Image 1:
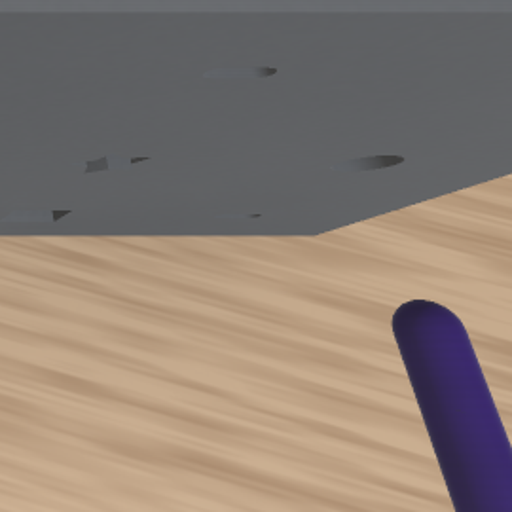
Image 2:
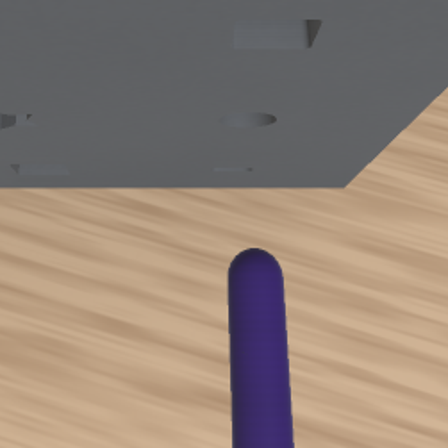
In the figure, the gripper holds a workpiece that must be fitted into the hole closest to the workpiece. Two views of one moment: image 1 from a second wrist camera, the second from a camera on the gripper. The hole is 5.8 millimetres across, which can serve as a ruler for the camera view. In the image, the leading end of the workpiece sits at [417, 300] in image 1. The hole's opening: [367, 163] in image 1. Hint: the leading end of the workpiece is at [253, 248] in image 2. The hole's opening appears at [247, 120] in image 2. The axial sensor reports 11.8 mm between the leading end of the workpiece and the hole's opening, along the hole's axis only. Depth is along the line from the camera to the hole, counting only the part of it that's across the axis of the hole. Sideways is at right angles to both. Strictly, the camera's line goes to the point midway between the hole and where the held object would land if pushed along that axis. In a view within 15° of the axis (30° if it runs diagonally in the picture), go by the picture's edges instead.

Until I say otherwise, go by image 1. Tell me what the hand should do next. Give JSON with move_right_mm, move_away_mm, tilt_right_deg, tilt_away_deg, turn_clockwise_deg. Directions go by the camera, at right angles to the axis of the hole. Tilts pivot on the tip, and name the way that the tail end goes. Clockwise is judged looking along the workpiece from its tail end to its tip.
{"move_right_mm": 0.0, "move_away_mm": 0.0, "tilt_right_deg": 0, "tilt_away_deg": 0, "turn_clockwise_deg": 0}
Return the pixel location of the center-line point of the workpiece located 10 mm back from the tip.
[466, 435]
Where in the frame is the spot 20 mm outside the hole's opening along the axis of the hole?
[457, 409]
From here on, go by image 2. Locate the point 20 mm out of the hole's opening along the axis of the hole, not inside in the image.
[258, 351]
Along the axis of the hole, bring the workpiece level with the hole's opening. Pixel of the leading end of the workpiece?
[247, 120]
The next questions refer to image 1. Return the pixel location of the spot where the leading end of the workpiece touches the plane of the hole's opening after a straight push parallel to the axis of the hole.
[367, 163]
